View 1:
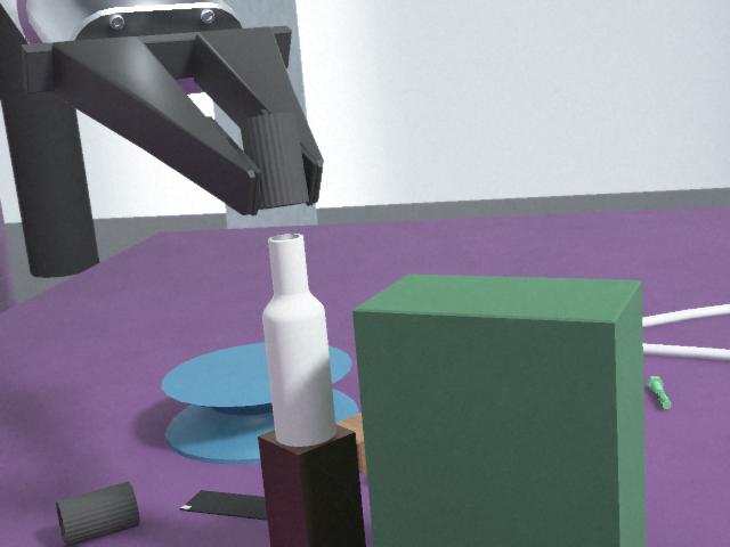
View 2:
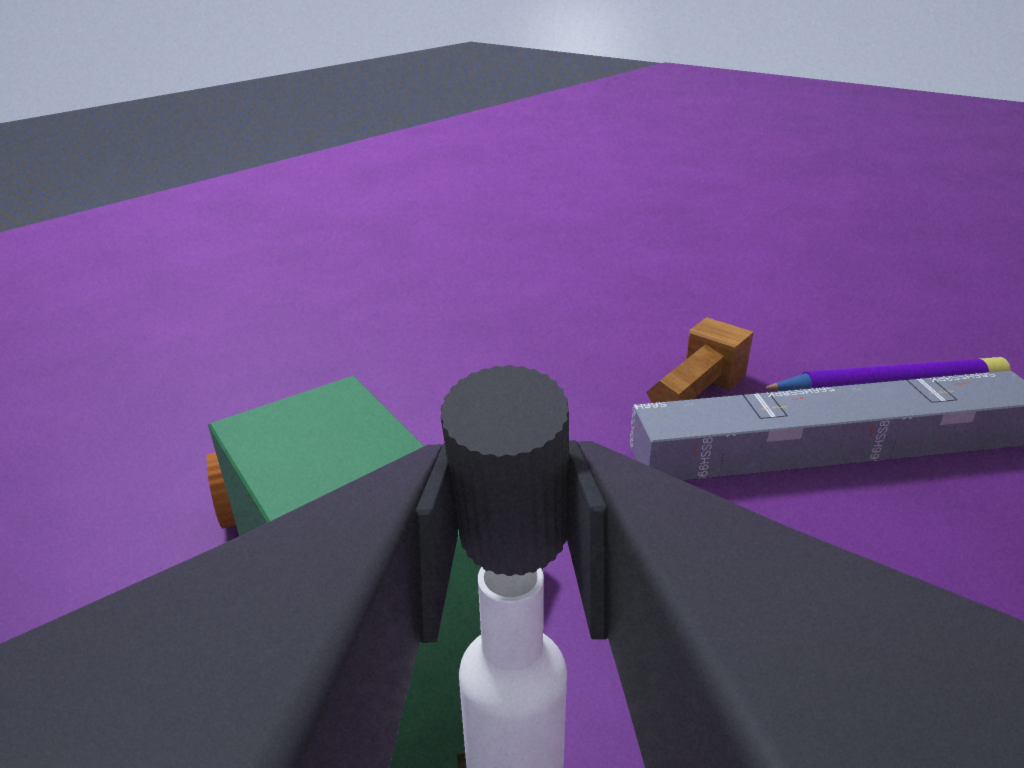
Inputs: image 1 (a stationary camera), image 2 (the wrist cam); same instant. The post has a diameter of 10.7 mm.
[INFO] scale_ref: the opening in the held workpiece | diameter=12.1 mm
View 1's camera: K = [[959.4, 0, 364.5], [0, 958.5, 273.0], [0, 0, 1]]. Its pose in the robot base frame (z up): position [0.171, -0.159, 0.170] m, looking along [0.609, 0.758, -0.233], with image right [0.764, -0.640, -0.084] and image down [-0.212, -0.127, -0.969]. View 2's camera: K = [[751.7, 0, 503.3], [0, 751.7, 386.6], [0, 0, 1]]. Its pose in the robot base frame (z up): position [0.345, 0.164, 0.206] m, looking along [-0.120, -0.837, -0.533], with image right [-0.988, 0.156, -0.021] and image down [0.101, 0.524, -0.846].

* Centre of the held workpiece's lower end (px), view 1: (281, 206)
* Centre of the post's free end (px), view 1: (285, 237)
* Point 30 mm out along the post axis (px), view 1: (275, 138)
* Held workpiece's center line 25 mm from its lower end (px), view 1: (268, 123)
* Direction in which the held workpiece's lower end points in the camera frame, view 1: [0.15, 0.99, 0.05]
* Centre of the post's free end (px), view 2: (510, 576)
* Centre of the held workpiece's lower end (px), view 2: (513, 528)
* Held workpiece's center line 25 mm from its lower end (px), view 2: (505, 416)
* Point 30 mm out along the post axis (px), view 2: (507, 425)
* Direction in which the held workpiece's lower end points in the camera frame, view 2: [0.05, 0.73, 0.68]
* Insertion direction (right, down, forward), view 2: [0.02, 0.85, 0.53]
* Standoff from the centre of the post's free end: 10 mm
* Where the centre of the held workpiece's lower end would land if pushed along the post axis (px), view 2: (514, 573)
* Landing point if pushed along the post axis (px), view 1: (284, 238)

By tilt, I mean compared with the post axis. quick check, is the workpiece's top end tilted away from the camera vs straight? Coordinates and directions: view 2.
no

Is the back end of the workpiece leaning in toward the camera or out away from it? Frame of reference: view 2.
toward

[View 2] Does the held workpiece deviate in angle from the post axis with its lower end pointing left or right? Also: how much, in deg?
Right, 2°

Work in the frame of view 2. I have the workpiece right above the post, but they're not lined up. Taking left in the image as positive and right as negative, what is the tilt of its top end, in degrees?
2°

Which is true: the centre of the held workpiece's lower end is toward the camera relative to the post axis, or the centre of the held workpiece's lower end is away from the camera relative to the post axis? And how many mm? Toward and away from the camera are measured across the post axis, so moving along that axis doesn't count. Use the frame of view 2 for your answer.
Away, 1 mm

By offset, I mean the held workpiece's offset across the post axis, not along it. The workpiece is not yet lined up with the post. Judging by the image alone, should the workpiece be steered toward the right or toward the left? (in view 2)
Toward the left

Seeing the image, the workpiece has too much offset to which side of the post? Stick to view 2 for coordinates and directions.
The right

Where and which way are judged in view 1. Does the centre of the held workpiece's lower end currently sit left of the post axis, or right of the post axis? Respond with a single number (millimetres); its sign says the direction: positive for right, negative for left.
0
